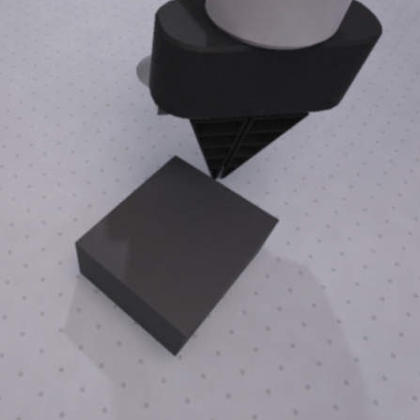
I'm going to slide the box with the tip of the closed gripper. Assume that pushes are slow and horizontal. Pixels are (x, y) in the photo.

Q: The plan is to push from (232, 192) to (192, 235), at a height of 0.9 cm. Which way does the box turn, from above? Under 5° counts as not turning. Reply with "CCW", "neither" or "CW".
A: neither
